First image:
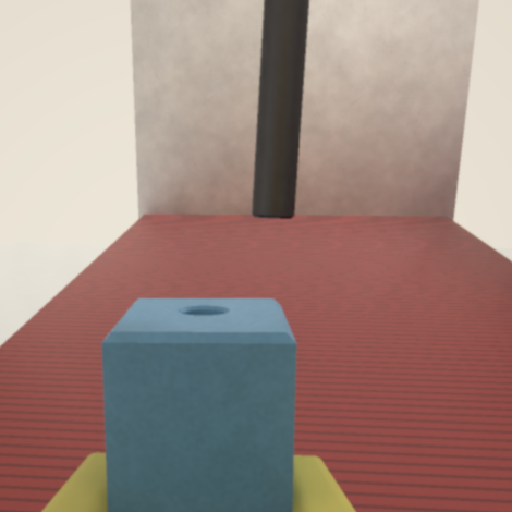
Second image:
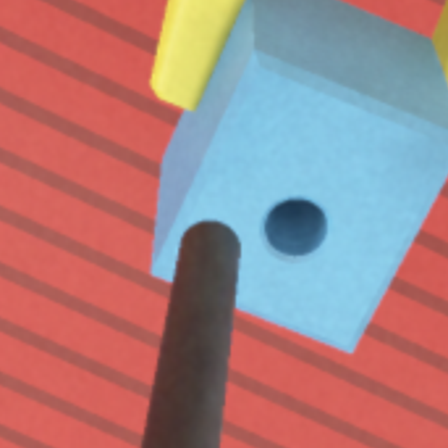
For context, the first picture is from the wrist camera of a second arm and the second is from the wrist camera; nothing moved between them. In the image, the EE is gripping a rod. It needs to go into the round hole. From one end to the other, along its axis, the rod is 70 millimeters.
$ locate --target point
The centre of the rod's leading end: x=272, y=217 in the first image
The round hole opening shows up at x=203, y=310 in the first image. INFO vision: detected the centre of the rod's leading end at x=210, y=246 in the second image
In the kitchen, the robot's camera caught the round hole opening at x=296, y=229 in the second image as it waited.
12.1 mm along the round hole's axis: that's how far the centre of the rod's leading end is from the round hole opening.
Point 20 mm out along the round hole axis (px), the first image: x=202, y=154
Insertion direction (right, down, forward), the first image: [0.01, 0.98, 0.21]
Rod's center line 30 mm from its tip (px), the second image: x=184, y=420
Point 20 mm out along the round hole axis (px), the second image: x=305, y=326
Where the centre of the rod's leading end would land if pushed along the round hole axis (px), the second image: x=211, y=193
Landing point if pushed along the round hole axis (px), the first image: x=271, y=310

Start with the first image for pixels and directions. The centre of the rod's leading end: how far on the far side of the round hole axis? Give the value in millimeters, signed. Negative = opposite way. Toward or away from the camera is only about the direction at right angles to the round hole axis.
-0.1

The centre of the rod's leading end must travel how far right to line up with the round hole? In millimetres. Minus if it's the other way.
-8.9

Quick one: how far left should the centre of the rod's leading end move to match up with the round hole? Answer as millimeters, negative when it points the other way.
8.9

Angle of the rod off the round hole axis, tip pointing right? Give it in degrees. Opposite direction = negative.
-3

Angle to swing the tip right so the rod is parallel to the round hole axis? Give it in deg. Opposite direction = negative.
3

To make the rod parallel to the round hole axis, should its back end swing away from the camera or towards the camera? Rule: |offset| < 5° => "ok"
ok
